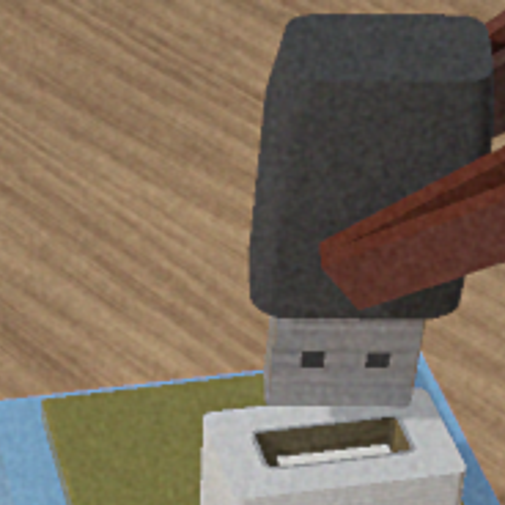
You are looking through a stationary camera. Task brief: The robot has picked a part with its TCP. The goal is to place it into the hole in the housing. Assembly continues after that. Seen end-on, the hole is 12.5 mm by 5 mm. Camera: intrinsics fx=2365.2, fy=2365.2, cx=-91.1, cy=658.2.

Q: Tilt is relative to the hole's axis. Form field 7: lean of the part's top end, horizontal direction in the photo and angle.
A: Right, 3°

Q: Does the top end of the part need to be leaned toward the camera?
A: No

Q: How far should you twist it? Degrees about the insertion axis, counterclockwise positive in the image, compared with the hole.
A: +11

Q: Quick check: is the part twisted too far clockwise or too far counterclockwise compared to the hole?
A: clockwise

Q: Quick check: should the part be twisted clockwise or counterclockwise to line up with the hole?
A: counterclockwise
